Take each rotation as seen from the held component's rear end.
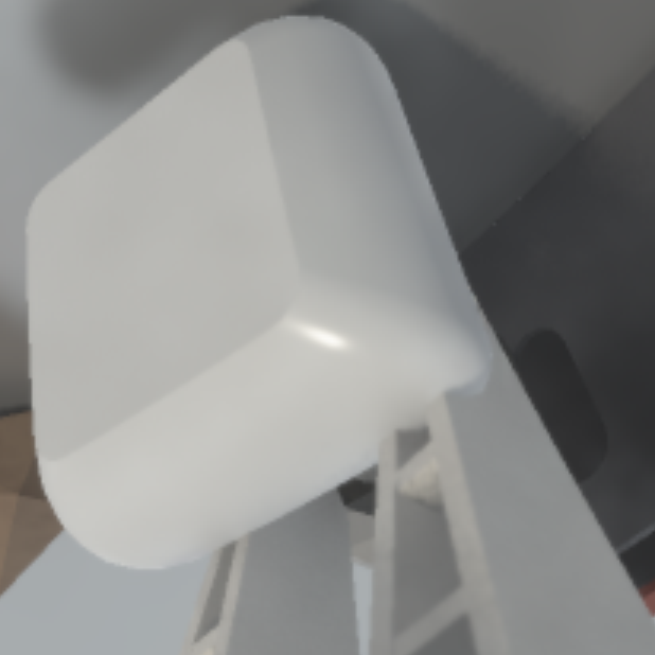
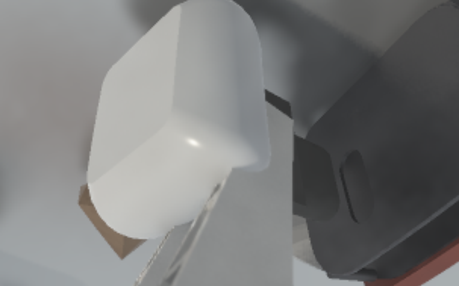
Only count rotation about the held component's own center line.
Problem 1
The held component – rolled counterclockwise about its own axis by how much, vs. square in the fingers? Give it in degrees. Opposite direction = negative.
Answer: -9
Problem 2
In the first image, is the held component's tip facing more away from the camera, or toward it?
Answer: away
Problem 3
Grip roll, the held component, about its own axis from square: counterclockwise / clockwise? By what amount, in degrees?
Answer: clockwise, 9 degrees
